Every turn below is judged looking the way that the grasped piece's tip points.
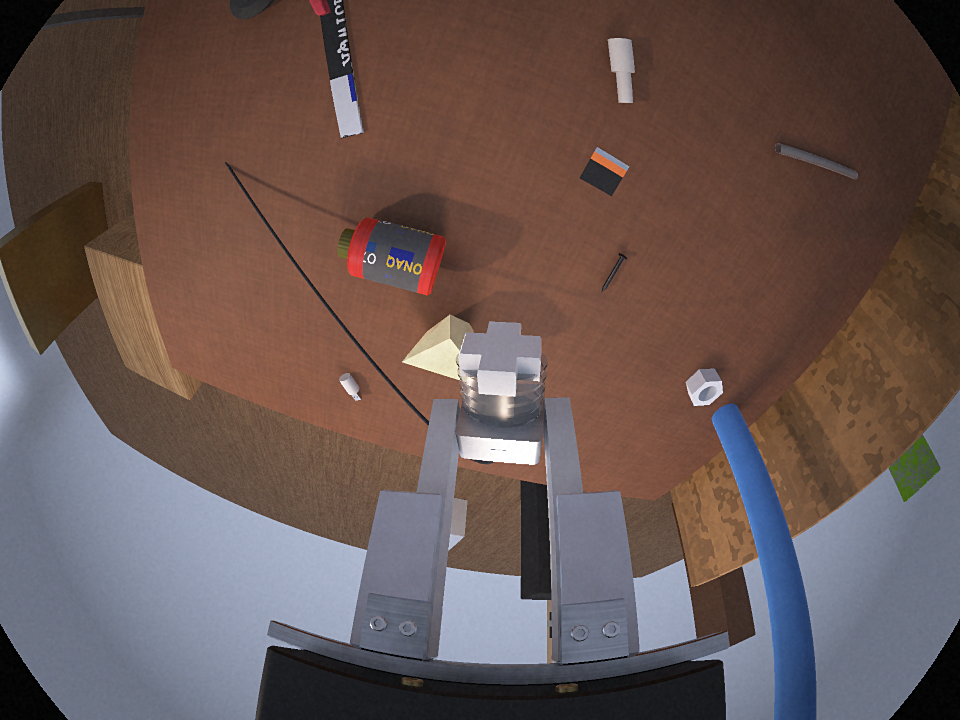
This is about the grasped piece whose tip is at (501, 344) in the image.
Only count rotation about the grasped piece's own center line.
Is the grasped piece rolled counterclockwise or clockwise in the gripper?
counterclockwise
